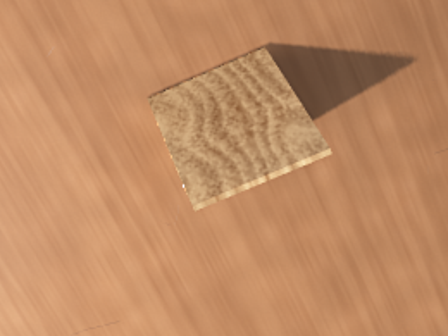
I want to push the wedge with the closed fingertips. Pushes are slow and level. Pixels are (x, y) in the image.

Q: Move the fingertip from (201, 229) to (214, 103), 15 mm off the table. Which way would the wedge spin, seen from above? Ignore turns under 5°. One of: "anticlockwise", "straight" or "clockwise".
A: clockwise
